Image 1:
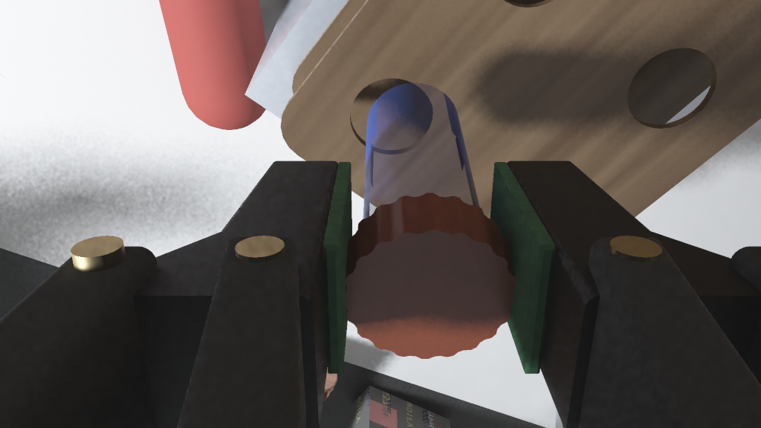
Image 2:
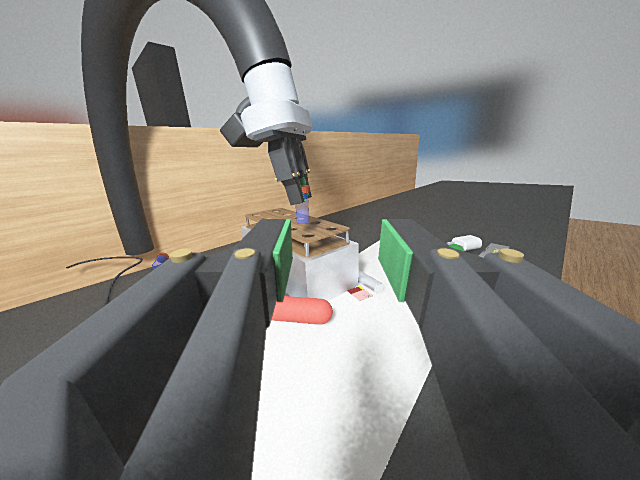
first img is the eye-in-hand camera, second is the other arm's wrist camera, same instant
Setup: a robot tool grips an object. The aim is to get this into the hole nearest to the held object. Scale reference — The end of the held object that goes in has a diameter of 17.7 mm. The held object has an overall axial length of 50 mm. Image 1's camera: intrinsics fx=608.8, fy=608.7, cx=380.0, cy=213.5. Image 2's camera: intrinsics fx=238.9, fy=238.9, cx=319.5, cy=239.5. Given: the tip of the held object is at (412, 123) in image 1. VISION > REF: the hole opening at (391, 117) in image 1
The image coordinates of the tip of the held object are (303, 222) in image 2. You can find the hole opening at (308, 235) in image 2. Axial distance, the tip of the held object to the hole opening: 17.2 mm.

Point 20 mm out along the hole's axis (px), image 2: (307, 221)
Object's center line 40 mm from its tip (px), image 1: (424, 252)
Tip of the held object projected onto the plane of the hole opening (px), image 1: (409, 87)
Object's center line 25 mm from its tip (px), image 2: (301, 204)
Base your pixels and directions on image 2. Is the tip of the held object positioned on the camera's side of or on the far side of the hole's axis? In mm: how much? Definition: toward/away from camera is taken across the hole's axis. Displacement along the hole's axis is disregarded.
Far side, 5.7 mm
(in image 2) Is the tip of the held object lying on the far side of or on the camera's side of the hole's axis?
Far side
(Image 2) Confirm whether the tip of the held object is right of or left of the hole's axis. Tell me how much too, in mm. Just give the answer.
Left, 5.7 mm
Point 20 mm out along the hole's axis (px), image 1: (393, 163)
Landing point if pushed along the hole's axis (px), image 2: (304, 234)
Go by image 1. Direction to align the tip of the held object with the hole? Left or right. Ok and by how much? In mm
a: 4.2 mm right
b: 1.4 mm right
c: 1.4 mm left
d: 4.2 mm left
d
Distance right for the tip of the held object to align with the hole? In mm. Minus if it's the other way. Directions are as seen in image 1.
-4.2
